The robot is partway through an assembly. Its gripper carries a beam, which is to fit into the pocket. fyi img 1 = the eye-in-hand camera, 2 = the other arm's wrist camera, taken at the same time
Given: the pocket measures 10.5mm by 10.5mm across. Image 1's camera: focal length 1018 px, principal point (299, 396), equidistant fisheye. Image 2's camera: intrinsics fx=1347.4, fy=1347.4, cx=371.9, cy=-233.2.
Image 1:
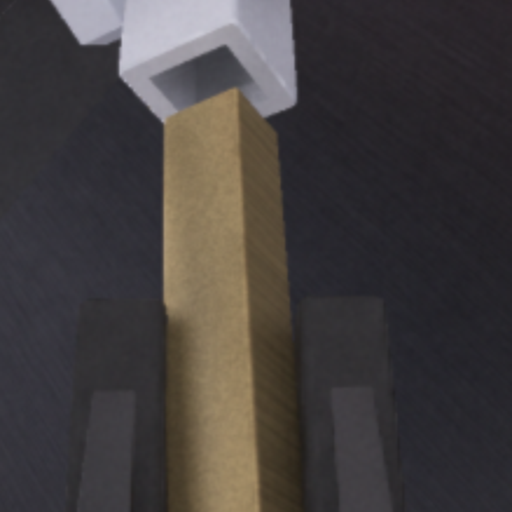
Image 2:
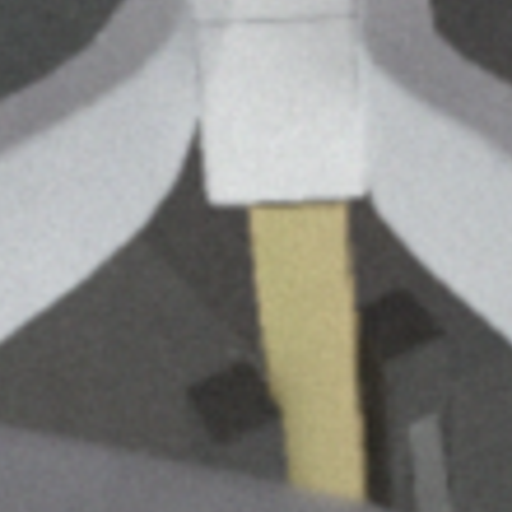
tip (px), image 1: (221, 127)
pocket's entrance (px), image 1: (209, 88)
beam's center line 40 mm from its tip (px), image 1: (234, 442)
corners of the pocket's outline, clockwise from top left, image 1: (148, 78), (225, 43), (269, 99), (194, 129)
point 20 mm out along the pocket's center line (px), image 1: (209, 219)
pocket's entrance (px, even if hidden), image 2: (290, 152)
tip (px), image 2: (297, 177)
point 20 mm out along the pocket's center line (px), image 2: (302, 301)
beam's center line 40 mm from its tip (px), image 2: (320, 442)
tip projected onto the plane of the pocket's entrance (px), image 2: (295, 140)
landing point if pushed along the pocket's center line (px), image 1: (221, 98)

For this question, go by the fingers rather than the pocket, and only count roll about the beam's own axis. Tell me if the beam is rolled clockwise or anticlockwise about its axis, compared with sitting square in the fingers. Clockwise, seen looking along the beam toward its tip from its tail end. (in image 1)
anticlockwise

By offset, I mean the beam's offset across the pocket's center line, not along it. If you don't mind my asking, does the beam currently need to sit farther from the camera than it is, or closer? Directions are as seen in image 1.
closer

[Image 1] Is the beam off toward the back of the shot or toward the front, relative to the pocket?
Toward the back

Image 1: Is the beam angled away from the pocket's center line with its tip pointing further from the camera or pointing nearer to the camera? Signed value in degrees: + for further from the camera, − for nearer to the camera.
-2

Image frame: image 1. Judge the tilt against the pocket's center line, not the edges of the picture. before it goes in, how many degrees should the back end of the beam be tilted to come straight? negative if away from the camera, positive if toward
+2°

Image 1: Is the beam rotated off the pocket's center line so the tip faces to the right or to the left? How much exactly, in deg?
left, 1 degree

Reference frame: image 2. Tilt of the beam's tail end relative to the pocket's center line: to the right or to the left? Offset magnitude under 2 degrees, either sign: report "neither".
neither
